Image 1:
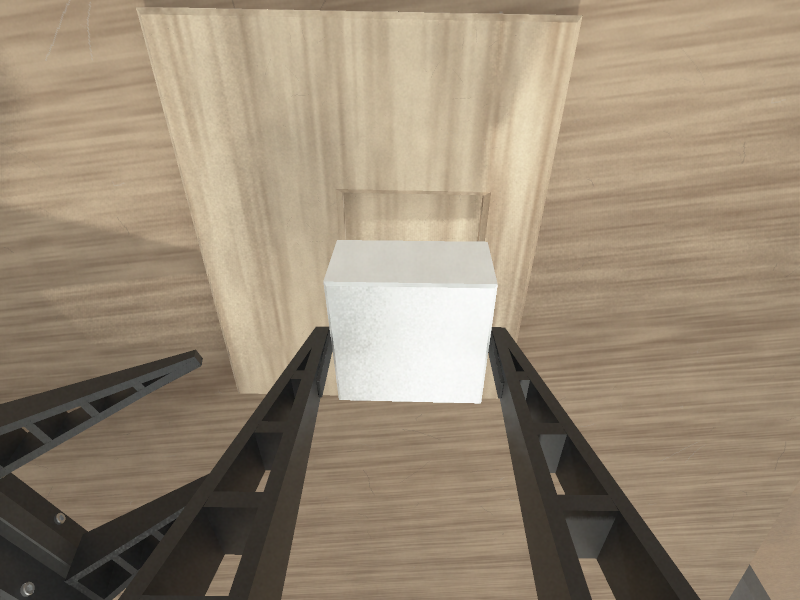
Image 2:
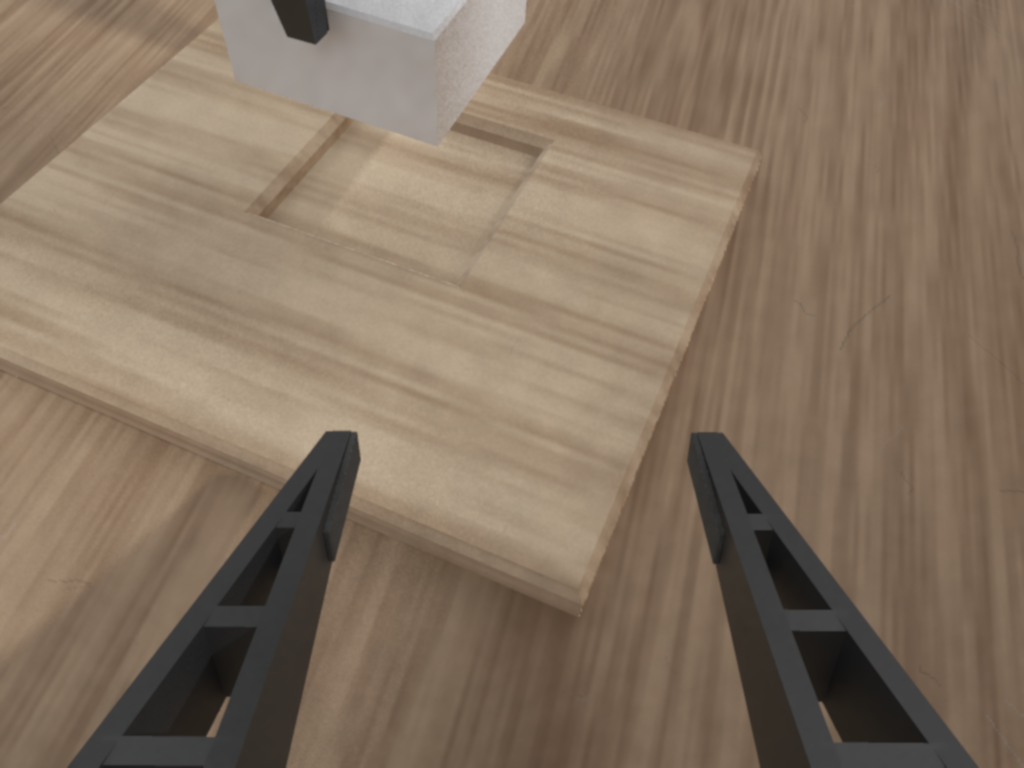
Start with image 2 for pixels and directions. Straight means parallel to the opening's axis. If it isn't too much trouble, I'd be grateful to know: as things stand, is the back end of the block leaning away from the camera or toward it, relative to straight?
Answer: Toward

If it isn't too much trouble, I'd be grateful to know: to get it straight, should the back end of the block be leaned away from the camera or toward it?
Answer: Away

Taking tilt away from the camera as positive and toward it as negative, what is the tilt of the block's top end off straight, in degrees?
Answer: -2°

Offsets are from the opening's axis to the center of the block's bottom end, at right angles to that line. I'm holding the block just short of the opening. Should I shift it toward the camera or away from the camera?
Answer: I should shift it toward the camera.

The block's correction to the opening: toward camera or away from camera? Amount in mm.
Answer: Toward camera, 1.1 mm.

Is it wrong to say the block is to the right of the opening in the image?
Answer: Yes

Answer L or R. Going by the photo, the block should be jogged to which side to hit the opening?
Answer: R

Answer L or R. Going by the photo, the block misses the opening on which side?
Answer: L
